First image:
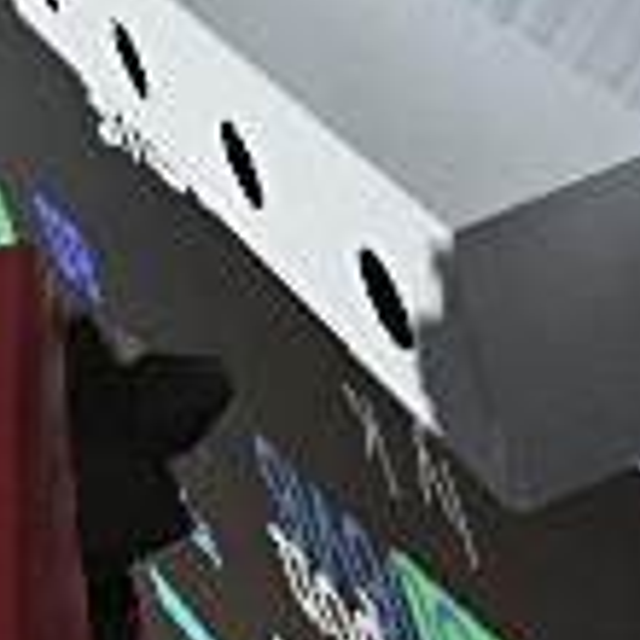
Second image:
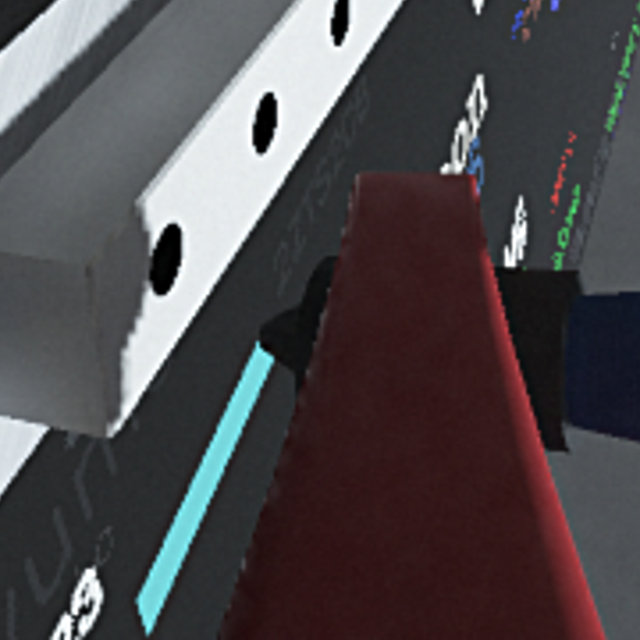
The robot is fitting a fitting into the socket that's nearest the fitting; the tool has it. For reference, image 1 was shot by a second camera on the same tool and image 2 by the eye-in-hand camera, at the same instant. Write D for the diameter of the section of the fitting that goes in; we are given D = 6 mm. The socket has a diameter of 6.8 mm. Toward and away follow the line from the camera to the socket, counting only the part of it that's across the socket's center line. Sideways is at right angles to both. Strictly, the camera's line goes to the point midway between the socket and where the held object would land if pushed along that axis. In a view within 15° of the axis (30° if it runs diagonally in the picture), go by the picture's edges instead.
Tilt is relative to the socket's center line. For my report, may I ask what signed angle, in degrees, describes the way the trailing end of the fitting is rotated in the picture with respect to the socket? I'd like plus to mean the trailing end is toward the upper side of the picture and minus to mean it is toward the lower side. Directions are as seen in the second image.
+5.0°
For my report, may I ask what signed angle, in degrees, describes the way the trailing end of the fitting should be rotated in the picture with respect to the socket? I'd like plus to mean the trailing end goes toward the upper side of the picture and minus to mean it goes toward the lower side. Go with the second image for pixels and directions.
-5.0°
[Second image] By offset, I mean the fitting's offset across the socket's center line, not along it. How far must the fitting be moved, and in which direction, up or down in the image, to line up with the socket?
4.9 mm up
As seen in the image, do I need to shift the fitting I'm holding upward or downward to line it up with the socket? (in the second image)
upward
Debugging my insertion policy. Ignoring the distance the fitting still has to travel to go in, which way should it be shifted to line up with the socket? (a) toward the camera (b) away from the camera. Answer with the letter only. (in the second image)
b
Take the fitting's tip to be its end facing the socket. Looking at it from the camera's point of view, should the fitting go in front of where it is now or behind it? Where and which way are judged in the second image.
behind
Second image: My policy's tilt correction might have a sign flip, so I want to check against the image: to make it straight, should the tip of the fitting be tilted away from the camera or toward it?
The tip should be tilted toward the camera.
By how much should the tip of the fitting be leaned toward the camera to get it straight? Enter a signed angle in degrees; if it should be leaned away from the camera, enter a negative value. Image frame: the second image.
2.7°
